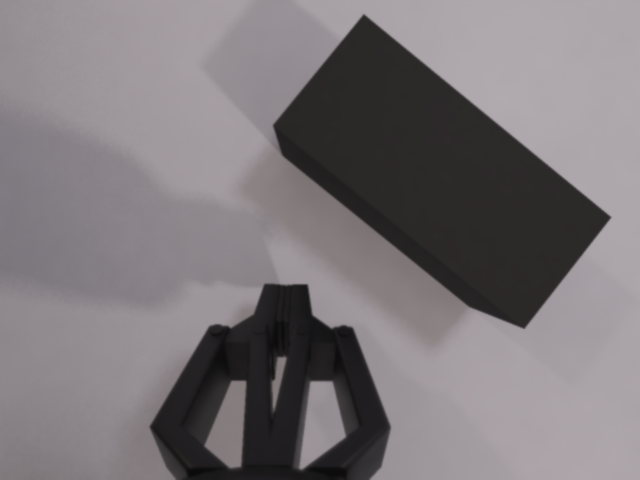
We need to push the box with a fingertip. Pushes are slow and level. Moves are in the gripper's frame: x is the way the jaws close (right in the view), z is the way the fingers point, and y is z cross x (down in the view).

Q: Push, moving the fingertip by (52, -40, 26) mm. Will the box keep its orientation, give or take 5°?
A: Yes

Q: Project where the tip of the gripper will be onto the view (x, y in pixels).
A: (405, 198)
